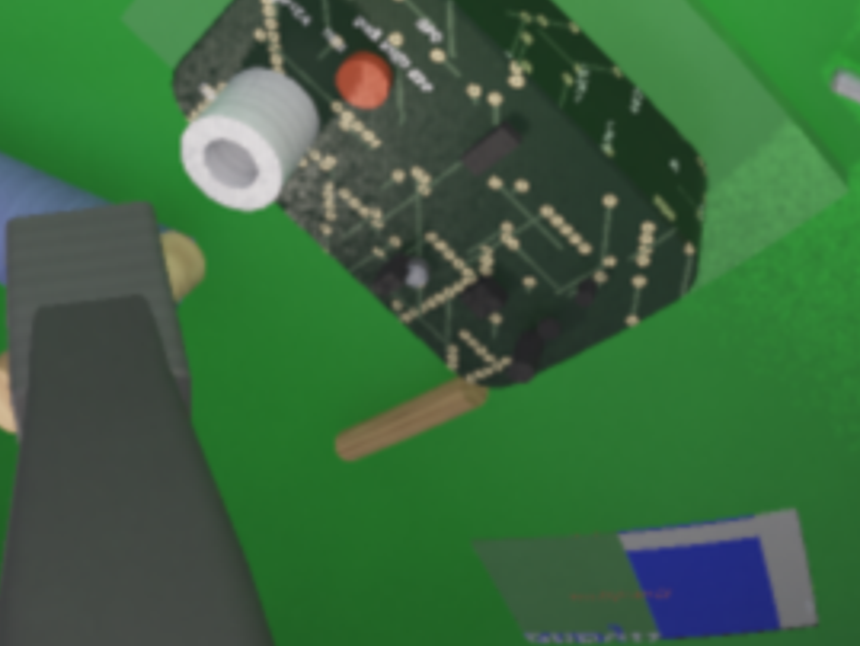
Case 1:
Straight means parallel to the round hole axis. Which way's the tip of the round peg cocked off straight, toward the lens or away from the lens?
Away
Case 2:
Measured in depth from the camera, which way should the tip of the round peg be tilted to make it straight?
Toward the camera
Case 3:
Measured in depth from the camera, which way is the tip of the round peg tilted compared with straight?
Away from the camera
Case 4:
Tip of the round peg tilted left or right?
Right
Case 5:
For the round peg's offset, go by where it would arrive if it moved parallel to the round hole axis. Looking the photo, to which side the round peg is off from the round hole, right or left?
Right
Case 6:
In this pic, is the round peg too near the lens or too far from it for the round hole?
Too far
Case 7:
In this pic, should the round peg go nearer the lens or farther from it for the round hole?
Nearer
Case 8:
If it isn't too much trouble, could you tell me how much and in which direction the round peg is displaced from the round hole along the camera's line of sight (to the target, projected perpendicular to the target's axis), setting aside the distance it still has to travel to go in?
1.2 mm away from the camera
